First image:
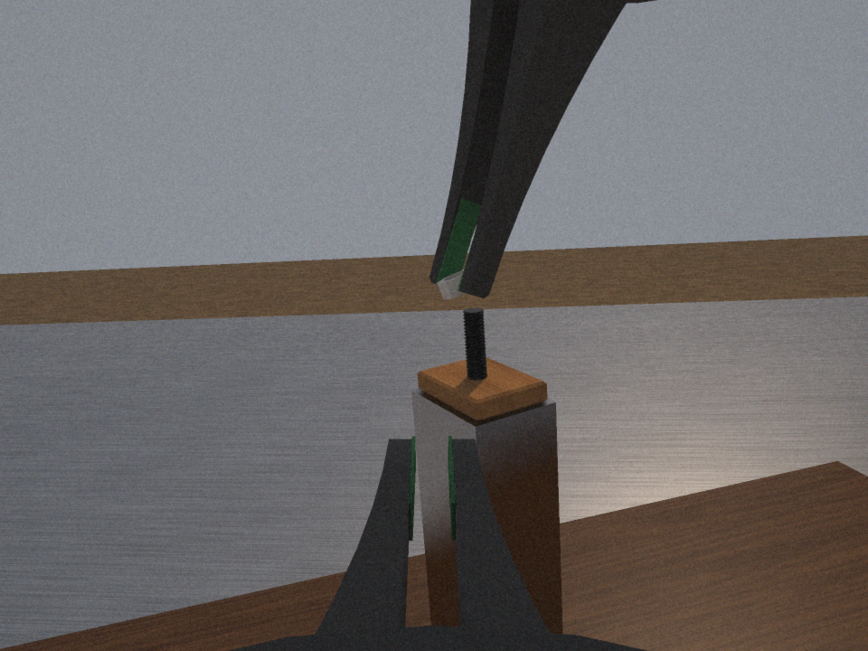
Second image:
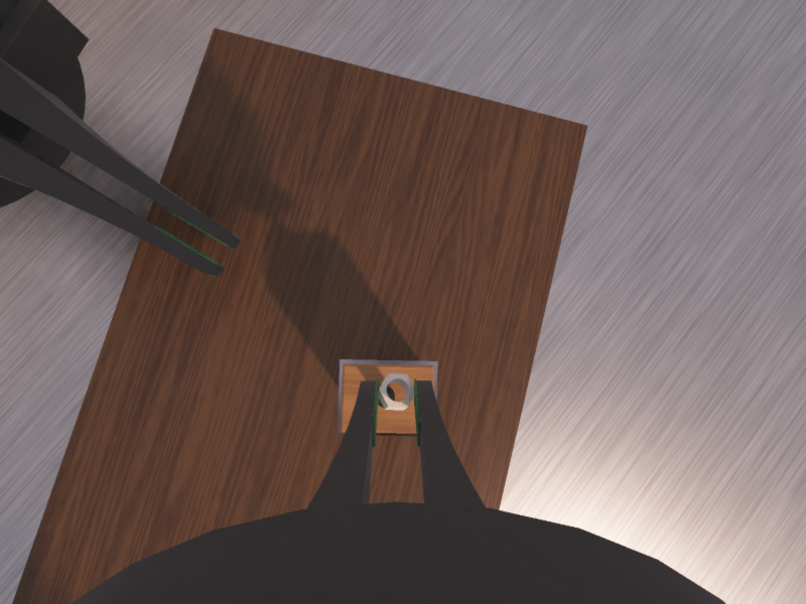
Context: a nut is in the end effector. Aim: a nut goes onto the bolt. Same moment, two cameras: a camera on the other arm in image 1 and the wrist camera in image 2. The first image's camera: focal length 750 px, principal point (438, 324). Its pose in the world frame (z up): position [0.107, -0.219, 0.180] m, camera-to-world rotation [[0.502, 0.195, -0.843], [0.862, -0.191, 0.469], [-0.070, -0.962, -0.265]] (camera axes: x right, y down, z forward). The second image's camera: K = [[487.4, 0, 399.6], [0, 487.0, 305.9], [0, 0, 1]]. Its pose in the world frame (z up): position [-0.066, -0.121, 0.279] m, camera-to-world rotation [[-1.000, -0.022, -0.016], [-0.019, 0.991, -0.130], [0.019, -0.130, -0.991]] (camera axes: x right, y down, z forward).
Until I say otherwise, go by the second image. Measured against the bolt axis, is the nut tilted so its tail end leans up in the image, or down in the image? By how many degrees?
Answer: up, 14°
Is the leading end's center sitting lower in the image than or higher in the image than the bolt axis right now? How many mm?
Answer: higher, 1.6 mm
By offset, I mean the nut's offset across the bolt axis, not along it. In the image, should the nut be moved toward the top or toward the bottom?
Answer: Bottom
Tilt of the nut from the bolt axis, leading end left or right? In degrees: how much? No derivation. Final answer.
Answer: left, 12°
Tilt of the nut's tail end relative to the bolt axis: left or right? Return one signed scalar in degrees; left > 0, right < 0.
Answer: -12
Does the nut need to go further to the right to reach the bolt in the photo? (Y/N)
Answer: N
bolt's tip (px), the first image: (473, 310)
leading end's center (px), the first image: (462, 292)
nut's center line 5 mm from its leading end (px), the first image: (455, 275)
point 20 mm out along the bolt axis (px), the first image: (469, 238)
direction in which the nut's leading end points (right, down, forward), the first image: [0.39, 0.90, 0.19]
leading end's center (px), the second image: (394, 393)
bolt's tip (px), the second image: (385, 398)
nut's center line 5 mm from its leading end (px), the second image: (397, 390)
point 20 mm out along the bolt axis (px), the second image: (384, 402)
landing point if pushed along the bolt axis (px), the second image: (393, 393)
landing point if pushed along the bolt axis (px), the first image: (463, 309)
